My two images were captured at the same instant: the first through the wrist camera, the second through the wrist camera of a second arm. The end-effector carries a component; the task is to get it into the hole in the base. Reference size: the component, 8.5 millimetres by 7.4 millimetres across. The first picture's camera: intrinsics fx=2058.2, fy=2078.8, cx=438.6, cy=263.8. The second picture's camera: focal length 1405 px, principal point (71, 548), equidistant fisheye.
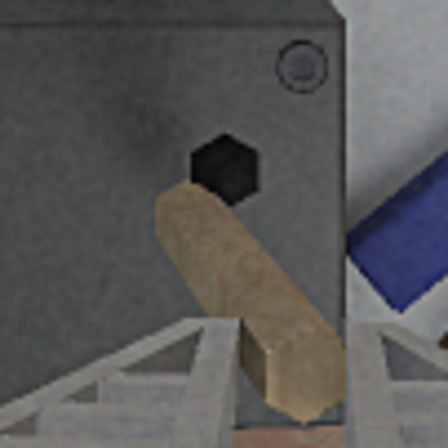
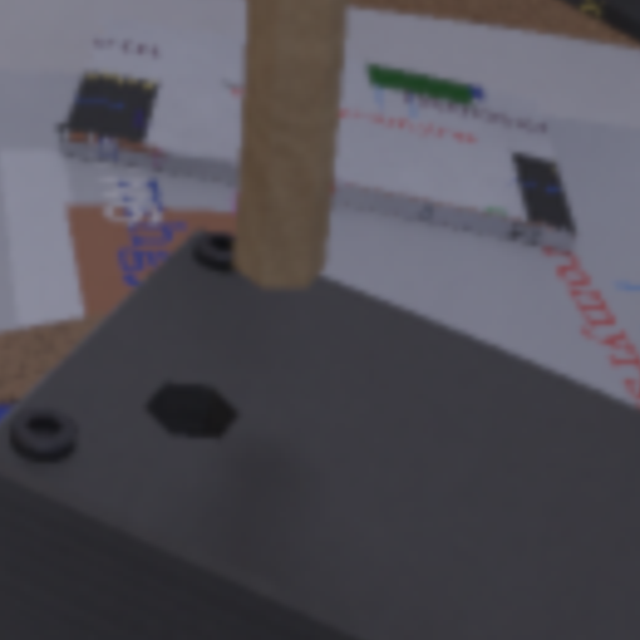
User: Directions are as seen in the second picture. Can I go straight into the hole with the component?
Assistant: No. Tilt the component's rear end 7° right and 2° toward the camera, pivoting on its tip. Shift the component 5.3 mm left. Then guide it straight in.
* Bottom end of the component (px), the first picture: (186, 215)
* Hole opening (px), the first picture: (225, 171)
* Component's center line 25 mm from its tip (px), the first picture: (221, 261)
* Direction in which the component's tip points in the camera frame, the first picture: [-0.26, -0.21, 0.94]
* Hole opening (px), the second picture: (192, 410)
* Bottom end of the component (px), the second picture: (279, 269)
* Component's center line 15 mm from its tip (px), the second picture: (290, 118)
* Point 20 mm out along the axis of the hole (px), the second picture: (225, 239)
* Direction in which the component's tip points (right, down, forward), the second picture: [0.01, 0.76, 0.65]
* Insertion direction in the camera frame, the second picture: [-0.10, 0.71, 0.69]
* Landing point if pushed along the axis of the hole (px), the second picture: (244, 420)
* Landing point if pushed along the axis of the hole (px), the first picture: (184, 186)
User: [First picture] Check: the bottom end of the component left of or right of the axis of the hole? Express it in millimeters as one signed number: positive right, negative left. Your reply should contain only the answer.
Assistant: -5.1
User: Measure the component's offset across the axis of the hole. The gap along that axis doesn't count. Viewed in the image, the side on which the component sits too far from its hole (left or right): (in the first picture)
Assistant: Left
